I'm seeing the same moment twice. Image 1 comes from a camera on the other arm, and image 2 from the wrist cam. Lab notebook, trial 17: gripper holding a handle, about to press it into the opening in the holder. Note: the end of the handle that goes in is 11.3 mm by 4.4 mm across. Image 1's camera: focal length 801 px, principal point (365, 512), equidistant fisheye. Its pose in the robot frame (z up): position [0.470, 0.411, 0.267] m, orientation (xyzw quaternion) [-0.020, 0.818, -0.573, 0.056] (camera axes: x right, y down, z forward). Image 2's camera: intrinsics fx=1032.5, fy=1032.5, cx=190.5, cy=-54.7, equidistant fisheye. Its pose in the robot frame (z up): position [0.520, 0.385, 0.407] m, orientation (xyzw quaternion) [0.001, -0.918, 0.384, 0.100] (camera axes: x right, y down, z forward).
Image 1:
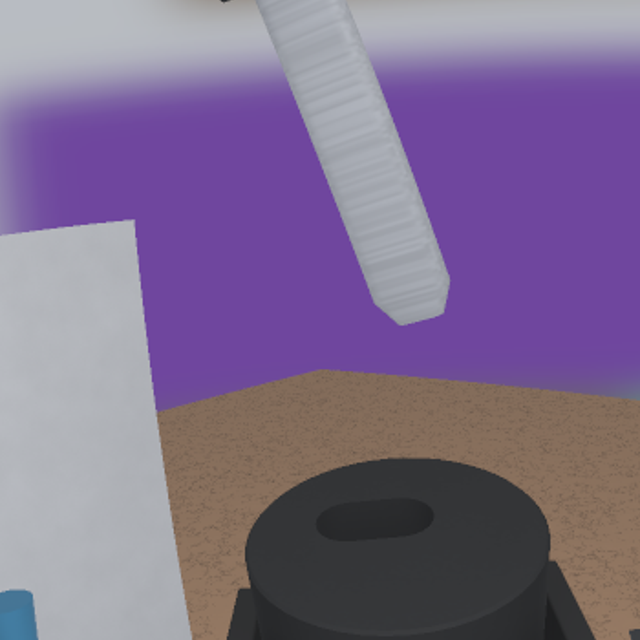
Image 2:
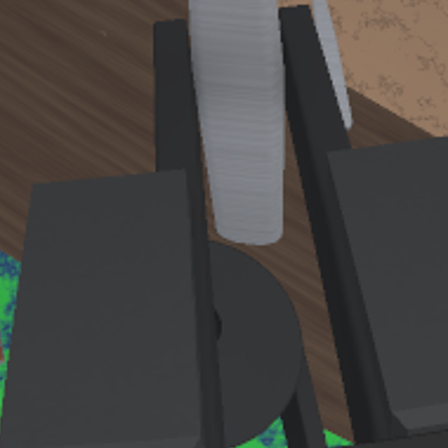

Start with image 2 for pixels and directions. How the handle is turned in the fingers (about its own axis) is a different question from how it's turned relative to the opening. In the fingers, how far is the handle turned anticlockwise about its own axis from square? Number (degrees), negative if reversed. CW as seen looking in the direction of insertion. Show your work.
Across its leading end, its midline runs from (230, 234) to (269, 238)
Square in the fingers, that would run from (230, 238) to (269, 234)
So it's rolled about 14° clockwise
Answer: -14
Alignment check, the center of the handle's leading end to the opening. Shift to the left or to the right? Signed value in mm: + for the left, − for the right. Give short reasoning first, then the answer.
Leading end at (250, 236), opening at (178, 327)
Gap along the axis ≈ 26.1 mm
Pushed straight in, it lands at (215, 273)
Its miss has a component of 37.5 px to the right
Scale that way ≈ 5.09 px/mm
Offset = 37.5 / 5.09 = 7.4 mm
Answer: 7.4
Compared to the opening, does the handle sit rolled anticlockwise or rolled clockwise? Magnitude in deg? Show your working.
Across its leading end, its midline runs from (230, 234) to (269, 238)
Matched to the opening, that would run from (230, 240) to (269, 233)
So it's rolled about 18° clockwise
Answer: 18° clockwise
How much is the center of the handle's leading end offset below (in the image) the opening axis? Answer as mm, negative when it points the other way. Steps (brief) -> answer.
Leading end at (250, 236), opening at (178, 327)
Gap along the axis ≈ 26.1 mm
Pushed straight in, it lands at (215, 273)
Its miss has a component of 55.6 px toward the top of the picture
Scale that way ≈ 4.97 px/mm
Offset = 55.6 / 4.97 = 11.2 mm
Answer: -11.2
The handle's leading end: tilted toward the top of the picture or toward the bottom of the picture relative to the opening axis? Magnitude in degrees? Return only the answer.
4° down
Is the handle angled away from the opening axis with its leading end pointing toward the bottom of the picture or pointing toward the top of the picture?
down
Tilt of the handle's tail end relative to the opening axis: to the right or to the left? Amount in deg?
16° left
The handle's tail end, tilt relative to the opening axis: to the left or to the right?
left
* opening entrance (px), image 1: (374, 518)
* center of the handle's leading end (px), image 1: (421, 318)
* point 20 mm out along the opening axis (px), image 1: (363, 391)
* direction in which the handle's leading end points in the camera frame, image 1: [0.34, 0.84, 0.43]
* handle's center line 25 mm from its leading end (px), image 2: (246, 180)
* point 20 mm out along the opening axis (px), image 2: (200, 305)
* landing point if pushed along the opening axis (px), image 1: (429, 478)
